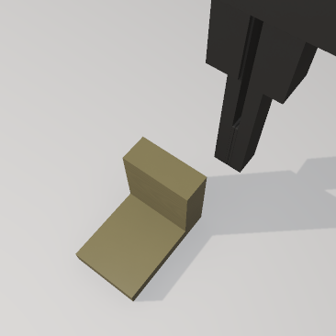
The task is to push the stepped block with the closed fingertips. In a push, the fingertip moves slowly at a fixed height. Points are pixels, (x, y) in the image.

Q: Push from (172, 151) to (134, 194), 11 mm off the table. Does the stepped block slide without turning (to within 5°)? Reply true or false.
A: false
